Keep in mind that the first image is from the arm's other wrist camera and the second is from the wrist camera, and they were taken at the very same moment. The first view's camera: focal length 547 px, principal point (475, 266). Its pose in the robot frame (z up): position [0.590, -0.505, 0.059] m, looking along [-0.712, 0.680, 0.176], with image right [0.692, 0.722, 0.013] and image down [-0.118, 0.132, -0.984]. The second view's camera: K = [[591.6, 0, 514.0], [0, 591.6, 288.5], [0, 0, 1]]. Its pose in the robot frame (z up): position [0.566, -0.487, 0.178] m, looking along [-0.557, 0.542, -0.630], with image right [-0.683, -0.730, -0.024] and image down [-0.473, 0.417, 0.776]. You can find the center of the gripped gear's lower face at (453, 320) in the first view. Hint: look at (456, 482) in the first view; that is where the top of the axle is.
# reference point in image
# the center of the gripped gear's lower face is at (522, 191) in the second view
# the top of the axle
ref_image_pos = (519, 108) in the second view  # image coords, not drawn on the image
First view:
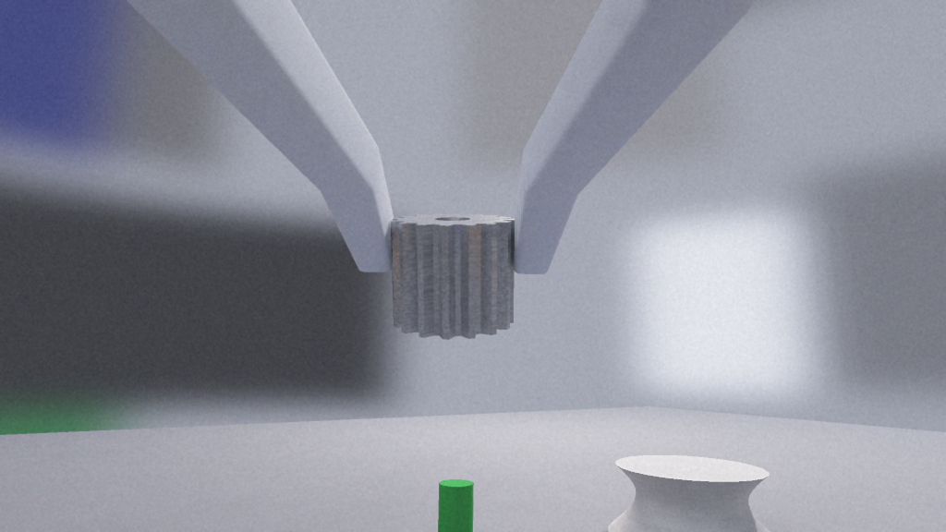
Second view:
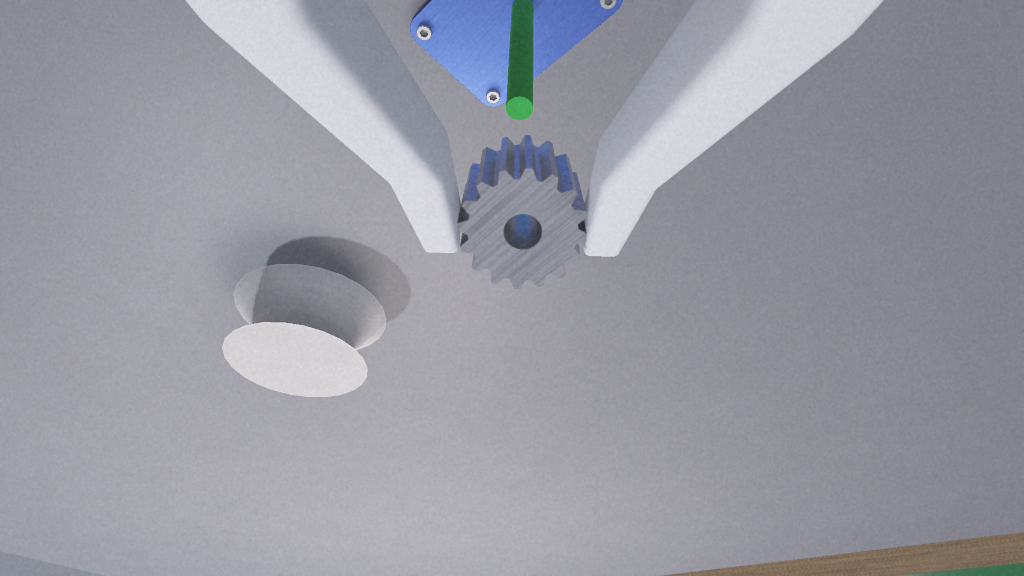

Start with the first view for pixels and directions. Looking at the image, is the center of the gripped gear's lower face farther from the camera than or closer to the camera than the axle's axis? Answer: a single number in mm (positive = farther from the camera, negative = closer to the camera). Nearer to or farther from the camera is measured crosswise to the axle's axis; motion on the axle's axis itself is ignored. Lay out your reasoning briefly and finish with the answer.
The first view: leading end at (453, 320), axle at (456, 482)
The second view: leading end at (522, 191), axle at (519, 108)
Let g be the gap along the axis, d the offset away from the first view's camera, and s the offset to the right in the first view
s ≈ -1.3 mm
In the first view it looks 34.7 mm out along the axis: 0.98 g + 0.2 d = 34.7
In the second view it looks 19.2 mm out along the axis: 0.56 g + 0.83 d + 0.04 s = 19.2
Solving: g = 35.6 mm, d = -0.8 mm
=> -0.8
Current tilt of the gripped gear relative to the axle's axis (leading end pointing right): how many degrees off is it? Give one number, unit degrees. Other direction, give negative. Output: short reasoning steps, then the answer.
Leading end at (453, 320)
20 mm back along its center line: (452, 234)
If it were straight, that would be at (455, 236)
The difference has a component of 2.2 px left
At about 4.34 px/mm, that's 2.2 / 4.34 = 0.5 mm
Its rear end leans asin(0.5 / 20) = 1° that way, so its leading end points right
=> 1
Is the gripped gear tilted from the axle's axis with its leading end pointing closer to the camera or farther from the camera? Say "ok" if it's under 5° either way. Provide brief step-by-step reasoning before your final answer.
If it were straight, the gripped gear would be seen about 94° from end-on
It's seen about 74° from end-on
Its rear end leans 94 - 74 = 20° closer to the camera, so its leading end points farther from the camera
=> farther
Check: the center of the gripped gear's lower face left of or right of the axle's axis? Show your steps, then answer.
Leading end at (453, 320), axle at (456, 482)
Gap along the axis ≈ 35.6 mm
Pushed straight on, it lands at (450, 483)
Its miss has a component of 6.1 px left
Scale that way ≈ 4.55 px/mm
Offset = 6.1 / 4.55 = 1.3 mm
=> left
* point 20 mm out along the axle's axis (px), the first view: (458, 390)
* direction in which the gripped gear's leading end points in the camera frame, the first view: [0.00, 0.98, 0.18]
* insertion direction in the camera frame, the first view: [-0.01, 0.98, -0.18]
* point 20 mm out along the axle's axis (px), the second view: (518, 153)
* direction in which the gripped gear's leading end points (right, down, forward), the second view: [0.01, -0.50, 0.86]
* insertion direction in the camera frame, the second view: [0.02, -0.78, 0.63]
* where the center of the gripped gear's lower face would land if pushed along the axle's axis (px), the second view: (524, 106)
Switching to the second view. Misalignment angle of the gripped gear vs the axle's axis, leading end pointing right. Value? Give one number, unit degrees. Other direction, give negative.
-1
